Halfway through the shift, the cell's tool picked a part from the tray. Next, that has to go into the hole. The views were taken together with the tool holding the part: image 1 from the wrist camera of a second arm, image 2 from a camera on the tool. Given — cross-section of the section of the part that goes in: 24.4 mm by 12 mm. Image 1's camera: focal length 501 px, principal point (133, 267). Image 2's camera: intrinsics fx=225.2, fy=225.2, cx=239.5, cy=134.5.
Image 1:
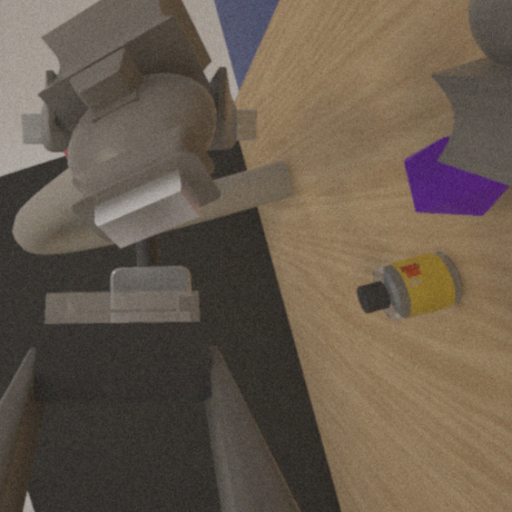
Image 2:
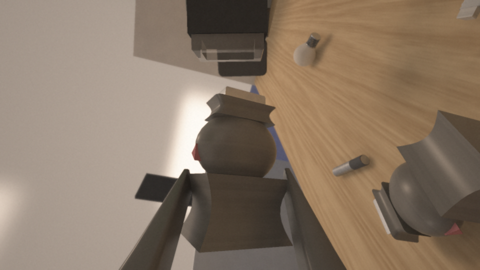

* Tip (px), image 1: (148, 221)
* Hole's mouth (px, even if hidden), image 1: (124, 302)
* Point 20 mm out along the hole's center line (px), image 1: (123, 229)
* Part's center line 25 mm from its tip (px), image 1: (140, 153)
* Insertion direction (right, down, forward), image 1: [0.01, 0.95, -0.31]
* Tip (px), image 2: (241, 94)
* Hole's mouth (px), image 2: (229, 56)
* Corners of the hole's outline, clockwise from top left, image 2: (201, 52), (254, 52), (253, 59), (206, 60)
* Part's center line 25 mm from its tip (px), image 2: (238, 137)
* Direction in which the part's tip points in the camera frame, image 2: [0.07, -0.98, 0.21]
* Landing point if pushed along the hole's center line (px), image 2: (241, 59)
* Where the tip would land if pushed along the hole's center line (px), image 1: (149, 296)

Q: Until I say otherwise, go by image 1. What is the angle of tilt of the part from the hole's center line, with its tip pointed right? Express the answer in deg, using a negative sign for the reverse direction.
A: 3.5

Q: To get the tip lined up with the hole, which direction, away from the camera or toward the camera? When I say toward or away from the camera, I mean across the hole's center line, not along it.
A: Away

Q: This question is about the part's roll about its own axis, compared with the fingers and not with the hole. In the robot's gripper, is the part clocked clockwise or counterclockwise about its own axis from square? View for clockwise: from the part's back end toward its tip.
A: Clockwise

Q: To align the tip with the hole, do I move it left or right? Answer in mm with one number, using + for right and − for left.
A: -6

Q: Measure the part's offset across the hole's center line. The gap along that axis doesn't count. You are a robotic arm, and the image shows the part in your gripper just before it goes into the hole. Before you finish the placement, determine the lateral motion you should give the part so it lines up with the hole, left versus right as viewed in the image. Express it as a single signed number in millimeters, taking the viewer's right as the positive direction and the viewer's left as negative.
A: -6 mm

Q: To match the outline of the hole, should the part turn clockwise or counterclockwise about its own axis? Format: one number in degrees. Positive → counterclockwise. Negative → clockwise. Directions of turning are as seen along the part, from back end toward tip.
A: 27.6

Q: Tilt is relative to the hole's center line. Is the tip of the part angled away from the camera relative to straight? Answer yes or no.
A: no

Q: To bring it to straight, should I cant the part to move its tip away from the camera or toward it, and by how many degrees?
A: Tip away from the camera, 16.5°
